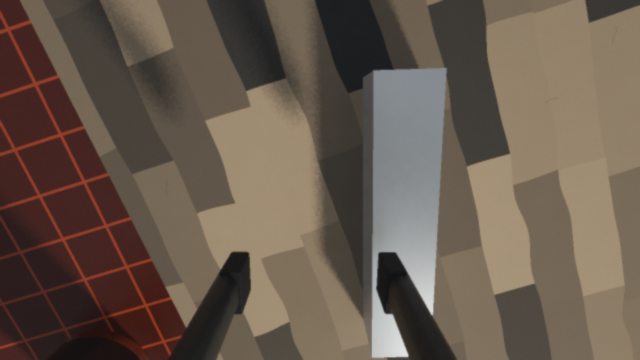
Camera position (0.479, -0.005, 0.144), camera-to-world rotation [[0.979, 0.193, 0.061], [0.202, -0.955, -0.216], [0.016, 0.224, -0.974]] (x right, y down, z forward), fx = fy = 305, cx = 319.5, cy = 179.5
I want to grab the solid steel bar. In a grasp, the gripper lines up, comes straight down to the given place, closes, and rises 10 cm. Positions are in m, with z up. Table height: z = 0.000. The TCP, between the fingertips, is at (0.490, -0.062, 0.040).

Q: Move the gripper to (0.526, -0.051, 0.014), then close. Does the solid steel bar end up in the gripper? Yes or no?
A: Yes

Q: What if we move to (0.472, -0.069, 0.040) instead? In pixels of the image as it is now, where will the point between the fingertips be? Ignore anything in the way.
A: (263, 278)

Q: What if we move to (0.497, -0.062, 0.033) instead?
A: (332, 265)
